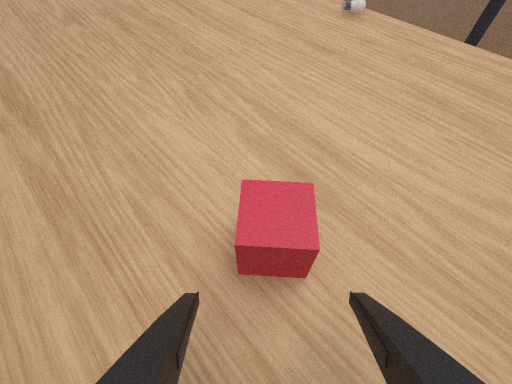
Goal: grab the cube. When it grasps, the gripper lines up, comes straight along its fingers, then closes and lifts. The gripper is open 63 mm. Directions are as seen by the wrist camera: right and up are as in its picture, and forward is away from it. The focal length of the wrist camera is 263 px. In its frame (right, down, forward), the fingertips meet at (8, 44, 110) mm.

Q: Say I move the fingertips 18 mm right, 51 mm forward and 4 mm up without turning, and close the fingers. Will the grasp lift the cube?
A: No.
